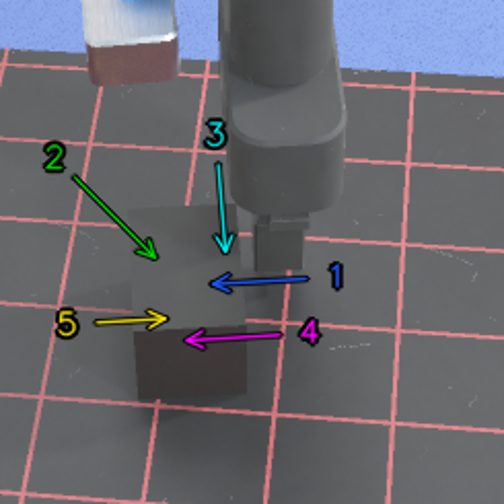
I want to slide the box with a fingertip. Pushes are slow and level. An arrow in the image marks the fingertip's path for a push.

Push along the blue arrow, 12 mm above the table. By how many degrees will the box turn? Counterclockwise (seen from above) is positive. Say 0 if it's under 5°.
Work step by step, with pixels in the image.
The push goes from [306, 278] to [212, 284].
In the image, it goes mostly left.
The center of mass is at [187, 301]. Projected to the push's height, it's at [187, 317].
The push's line passes above the center of mass.
Pushing left, above the center of mass, turns it counterclockwise.
Answer: 21
